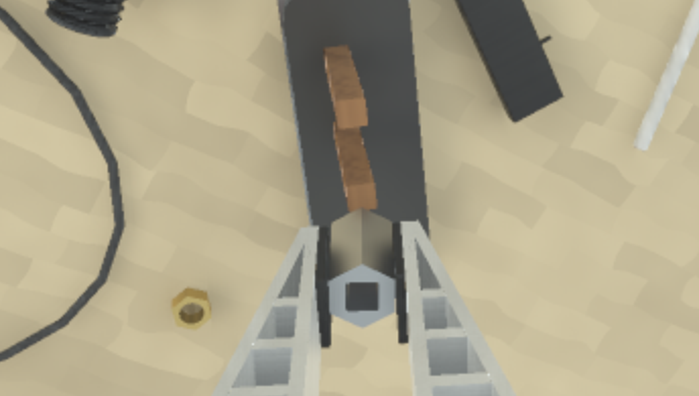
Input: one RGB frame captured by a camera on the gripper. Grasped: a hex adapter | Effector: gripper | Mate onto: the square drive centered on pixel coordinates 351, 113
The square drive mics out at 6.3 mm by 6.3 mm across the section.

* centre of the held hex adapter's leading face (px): (361, 236)
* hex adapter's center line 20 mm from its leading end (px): (362, 287)
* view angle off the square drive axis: 21°
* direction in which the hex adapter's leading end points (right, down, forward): [-0.04, -0.40, 0.91]
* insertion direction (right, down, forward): [-0.14, -0.37, 0.92]
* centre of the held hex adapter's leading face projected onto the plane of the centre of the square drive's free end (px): (361, 234)
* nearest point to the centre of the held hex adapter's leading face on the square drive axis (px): (352, 115)
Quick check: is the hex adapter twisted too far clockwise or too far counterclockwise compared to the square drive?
clockwise
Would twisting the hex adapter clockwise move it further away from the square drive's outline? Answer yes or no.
Yes
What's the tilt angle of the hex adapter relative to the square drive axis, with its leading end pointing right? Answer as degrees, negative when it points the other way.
6
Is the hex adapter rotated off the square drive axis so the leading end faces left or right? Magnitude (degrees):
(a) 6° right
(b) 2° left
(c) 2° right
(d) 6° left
a
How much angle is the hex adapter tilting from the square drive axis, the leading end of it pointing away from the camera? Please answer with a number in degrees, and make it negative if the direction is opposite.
-1
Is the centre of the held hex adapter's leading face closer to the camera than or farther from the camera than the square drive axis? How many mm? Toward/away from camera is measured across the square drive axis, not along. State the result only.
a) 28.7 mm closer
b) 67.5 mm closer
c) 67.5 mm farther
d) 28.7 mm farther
d
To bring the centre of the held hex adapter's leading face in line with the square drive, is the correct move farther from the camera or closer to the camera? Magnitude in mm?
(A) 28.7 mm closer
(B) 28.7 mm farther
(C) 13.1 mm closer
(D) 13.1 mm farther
A
